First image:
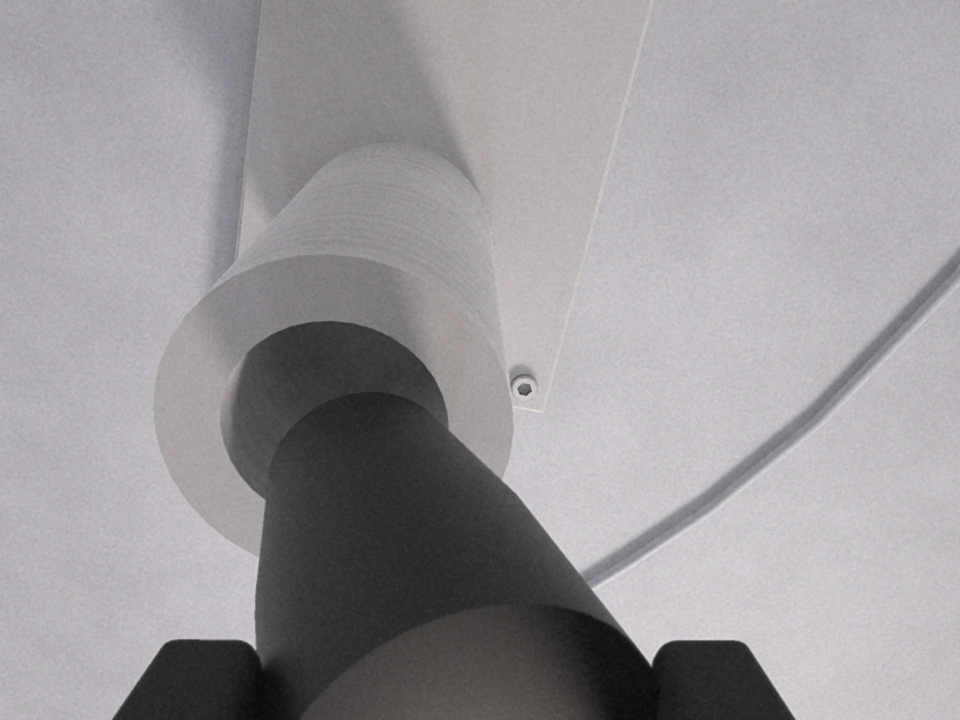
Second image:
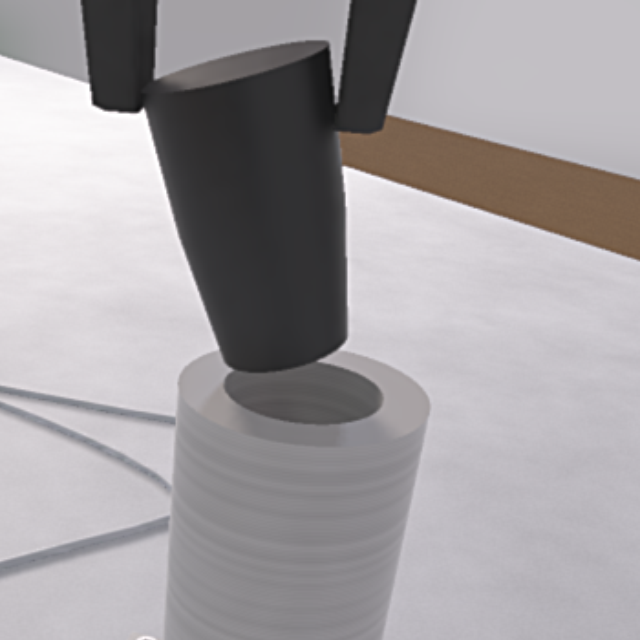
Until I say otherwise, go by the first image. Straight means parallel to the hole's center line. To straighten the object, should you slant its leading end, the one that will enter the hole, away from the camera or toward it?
toward
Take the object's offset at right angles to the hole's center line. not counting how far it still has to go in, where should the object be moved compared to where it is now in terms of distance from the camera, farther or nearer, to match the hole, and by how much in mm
nearer, 1.9 mm
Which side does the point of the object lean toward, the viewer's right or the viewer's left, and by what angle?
The viewer's left, 15.3°
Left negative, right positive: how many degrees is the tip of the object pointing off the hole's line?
-15.3°
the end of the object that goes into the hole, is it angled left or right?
left
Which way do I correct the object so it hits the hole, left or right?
left
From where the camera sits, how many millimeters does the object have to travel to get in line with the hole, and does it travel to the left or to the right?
4.2 mm, to the left
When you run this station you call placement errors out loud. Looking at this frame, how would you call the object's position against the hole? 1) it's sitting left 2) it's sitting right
2
